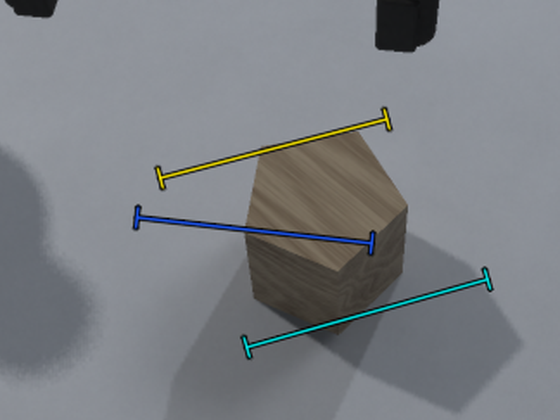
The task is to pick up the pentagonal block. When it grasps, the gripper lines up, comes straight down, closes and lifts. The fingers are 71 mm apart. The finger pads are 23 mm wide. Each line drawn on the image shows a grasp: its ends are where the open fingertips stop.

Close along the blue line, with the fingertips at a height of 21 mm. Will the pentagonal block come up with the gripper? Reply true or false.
false
